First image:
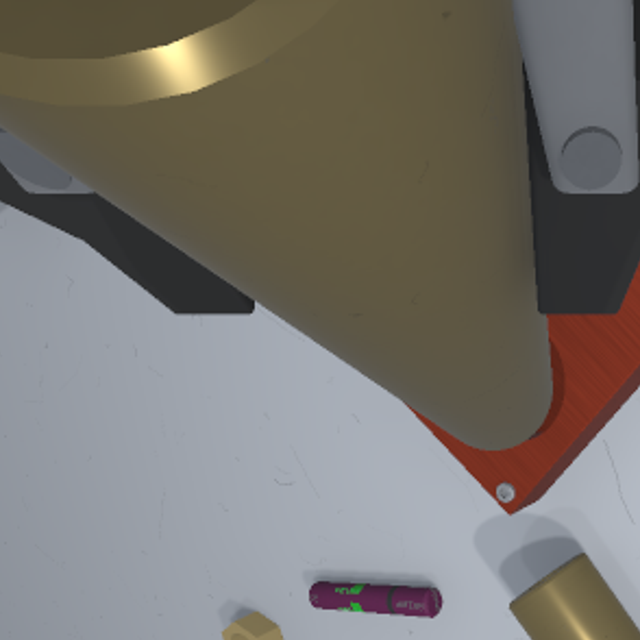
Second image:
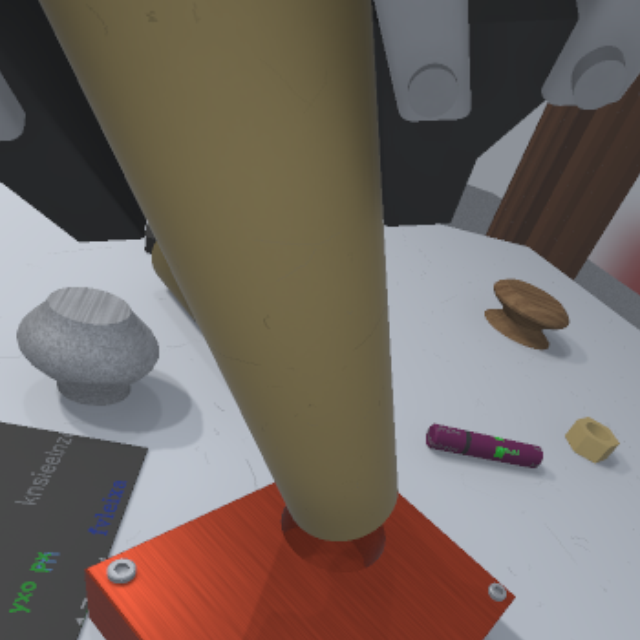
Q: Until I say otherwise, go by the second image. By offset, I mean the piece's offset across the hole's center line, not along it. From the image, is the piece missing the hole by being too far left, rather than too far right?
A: Yes
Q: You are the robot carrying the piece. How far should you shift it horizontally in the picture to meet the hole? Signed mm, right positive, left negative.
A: +2.4 mm
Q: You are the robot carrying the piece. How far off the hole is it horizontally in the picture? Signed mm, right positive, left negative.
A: -2.4 mm
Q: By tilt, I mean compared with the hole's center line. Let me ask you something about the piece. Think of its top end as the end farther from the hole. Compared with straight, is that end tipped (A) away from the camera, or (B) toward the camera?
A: B
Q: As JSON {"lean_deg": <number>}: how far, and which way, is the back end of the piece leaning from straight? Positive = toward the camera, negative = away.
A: {"lean_deg": 22}
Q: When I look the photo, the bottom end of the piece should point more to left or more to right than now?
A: left
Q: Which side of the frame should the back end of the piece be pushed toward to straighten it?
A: Right
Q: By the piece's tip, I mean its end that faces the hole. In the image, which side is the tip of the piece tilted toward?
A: Right
